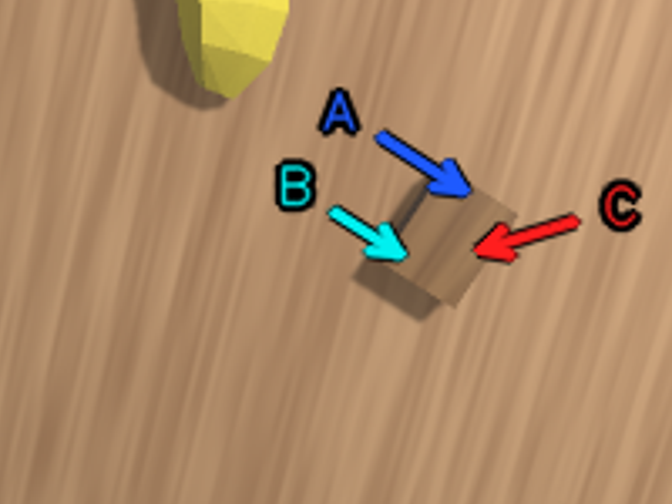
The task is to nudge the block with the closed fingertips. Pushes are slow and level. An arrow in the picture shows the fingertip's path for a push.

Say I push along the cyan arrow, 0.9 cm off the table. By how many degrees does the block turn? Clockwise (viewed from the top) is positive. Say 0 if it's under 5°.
-16
